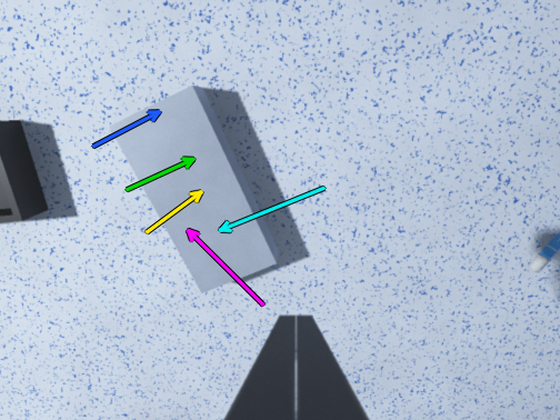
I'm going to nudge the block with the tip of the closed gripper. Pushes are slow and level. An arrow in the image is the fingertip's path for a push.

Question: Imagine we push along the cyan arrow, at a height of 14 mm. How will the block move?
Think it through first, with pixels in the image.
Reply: The push goes from (323, 188) to (220, 229).
In the image, it goes mostly left.
The center of mass is at (202, 194).
The push's line passes below the center of mass.
Pushing left, below the center of mass, turns it clockwise.
Answer: It slides, and turns clockwise by about 25° (seen from above).
